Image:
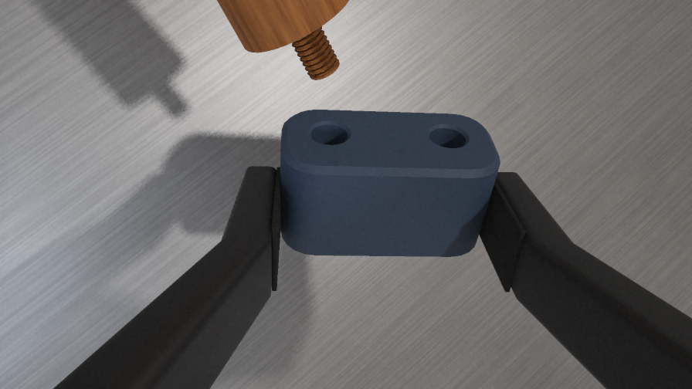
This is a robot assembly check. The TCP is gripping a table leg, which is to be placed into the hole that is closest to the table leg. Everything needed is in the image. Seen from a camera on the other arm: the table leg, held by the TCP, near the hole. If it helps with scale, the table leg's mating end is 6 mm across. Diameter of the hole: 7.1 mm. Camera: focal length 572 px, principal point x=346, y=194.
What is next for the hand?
Tilt the table leg's back end 28.7° to the right, pivoting on its tip. Move the table leg 1 mm to the right. Then slide it straight in.
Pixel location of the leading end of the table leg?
x=325, y=70
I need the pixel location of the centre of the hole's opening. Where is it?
x=329, y=132
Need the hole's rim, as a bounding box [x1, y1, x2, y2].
[311, 122, 348, 143]
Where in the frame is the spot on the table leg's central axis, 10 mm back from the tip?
x=298, y=20
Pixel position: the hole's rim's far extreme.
x=330, y=122
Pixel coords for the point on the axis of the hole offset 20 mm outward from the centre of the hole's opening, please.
x=335, y=32
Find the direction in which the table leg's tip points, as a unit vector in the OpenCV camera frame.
[0.42, 0.70, 0.57]
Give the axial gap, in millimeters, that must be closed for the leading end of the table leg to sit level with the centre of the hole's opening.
13 mm
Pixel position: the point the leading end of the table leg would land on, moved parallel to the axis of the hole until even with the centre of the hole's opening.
x=322, y=132
